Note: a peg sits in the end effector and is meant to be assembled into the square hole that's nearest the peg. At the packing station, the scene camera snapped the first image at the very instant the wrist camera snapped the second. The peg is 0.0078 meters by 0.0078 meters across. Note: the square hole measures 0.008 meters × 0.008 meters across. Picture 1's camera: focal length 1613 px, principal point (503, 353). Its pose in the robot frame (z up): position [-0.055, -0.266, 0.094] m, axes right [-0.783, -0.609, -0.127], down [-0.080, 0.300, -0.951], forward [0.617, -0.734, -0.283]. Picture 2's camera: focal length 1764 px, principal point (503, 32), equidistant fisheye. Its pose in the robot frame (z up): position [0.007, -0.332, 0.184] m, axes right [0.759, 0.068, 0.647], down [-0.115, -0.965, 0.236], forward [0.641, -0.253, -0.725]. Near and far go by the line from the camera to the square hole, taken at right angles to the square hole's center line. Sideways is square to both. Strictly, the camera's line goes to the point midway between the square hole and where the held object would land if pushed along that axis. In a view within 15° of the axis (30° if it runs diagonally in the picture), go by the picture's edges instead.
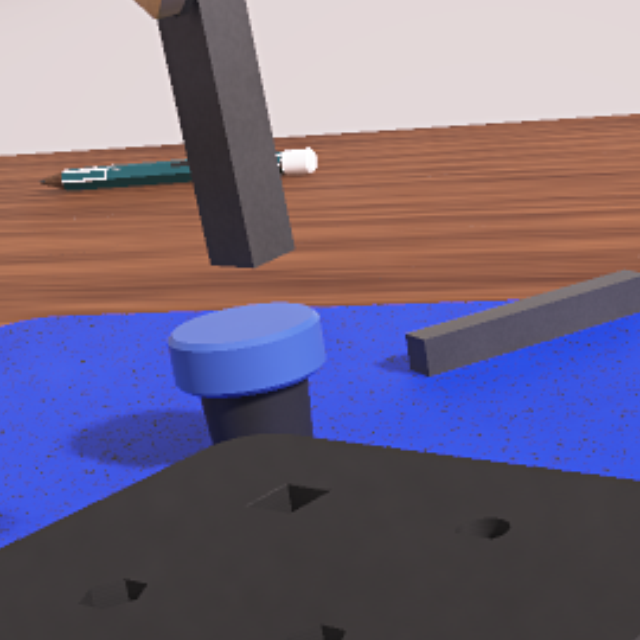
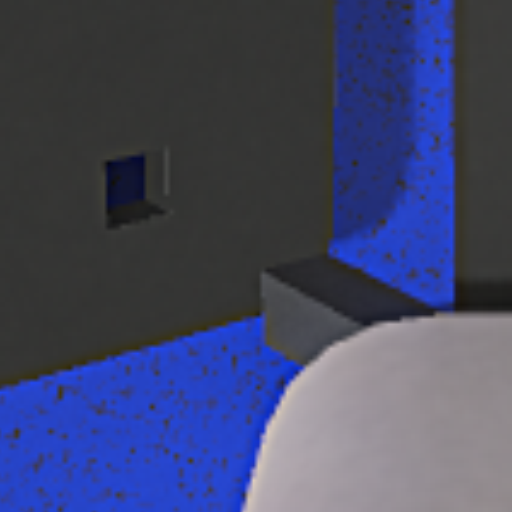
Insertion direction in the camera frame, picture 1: [0.13, 0.95, 0.28]
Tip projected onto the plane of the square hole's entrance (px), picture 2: (132, 194)
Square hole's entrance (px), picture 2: (137, 188)
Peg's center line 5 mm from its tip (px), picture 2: (323, 313)
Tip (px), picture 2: (295, 298)
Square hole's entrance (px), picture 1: (288, 497)
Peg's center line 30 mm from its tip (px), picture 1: (204, 25)
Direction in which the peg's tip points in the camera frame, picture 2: [-0.64, -0.18, 0.75]

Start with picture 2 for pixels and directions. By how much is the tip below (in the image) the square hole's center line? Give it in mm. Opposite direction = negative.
1

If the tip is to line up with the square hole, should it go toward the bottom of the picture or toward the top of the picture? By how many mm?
Up, 1 mm
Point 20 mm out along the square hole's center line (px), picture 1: (263, 357)
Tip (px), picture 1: (253, 257)
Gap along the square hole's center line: 33 mm
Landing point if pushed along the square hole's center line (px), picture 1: (295, 496)
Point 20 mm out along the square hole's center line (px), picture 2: (230, 247)
